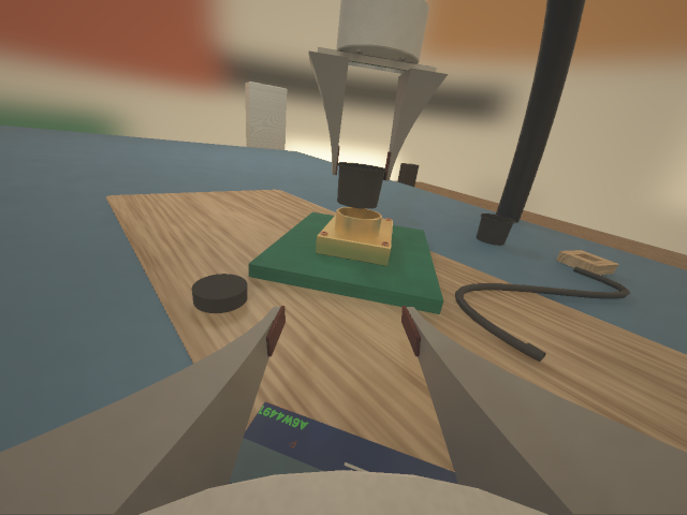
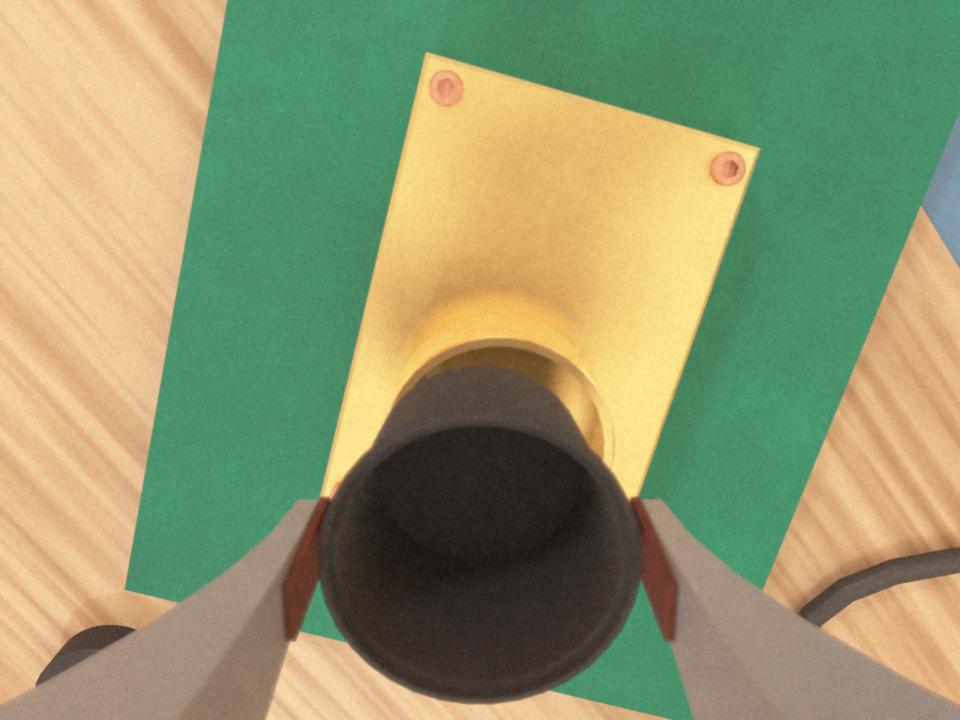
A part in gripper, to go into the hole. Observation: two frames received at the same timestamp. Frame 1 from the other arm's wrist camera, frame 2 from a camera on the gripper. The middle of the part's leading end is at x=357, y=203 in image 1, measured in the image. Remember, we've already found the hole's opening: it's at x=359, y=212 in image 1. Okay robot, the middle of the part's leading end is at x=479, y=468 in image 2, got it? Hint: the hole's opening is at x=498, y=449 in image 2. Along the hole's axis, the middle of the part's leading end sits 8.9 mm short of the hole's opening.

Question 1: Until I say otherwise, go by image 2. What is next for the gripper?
Shift the part 4 mm right. Then slide it straight in.
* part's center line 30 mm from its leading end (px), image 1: x=361, y=171
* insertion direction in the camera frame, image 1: [-0.12, 0.91, 0.40]
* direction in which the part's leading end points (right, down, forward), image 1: [-0.12, 0.91, 0.39]
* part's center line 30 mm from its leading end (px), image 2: x=479, y=548
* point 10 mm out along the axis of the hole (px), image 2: x=499, y=469
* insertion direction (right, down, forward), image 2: [0.00, -0.26, 0.96]
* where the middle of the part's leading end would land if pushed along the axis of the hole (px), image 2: x=480, y=449
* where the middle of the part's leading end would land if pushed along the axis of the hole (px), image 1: x=355, y=212
